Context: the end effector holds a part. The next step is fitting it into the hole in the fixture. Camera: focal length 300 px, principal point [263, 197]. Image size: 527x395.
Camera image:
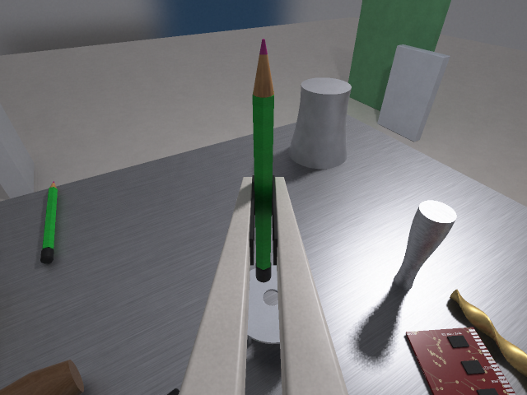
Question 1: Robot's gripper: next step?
Move the part 0.005 m right and 0.003 m farther from the camera. Then guide it straight in.

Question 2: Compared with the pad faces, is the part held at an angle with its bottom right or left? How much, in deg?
0 degrees

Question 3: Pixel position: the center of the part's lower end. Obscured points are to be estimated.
[263, 277]

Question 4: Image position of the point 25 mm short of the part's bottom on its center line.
[263, 244]

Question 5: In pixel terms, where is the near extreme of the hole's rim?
[271, 305]

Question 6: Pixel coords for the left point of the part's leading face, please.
[257, 277]

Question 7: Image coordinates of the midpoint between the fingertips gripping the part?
[263, 188]

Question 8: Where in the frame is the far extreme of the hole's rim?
[272, 289]

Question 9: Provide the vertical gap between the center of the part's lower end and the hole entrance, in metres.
0.022

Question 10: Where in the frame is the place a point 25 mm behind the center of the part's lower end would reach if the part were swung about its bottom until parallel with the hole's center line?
[263, 244]

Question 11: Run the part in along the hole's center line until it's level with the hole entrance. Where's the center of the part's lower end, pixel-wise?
[263, 301]

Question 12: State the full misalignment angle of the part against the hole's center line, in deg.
0
